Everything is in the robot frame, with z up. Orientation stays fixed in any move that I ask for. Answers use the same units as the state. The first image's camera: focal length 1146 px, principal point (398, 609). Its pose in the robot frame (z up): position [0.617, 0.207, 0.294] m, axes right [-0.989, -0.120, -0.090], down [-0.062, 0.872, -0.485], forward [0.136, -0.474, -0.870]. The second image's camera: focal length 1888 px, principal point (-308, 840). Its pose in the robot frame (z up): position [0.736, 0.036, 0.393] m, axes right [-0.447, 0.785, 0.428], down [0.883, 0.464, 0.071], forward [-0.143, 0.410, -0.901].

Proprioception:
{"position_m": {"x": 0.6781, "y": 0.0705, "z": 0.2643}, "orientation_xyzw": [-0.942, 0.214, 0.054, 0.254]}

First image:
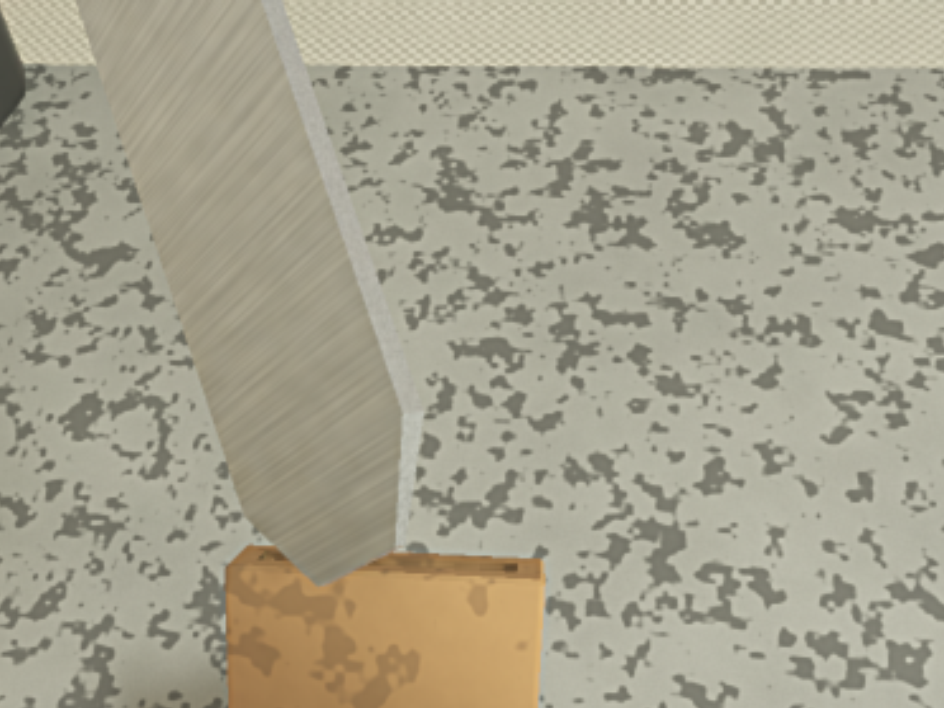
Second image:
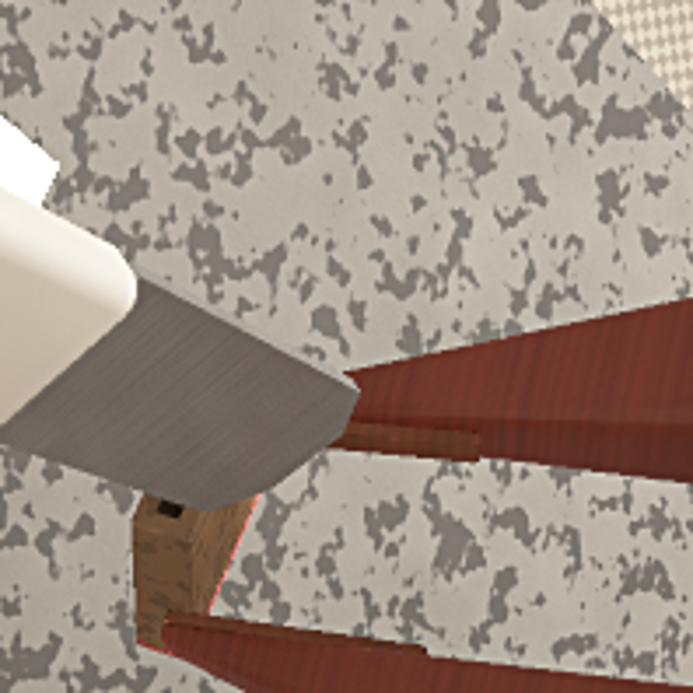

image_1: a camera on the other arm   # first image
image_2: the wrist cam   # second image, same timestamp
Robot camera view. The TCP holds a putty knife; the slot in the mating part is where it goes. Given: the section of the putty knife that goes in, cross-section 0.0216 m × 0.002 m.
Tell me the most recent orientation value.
[-0.942, 0.214, 0.054, 0.254]
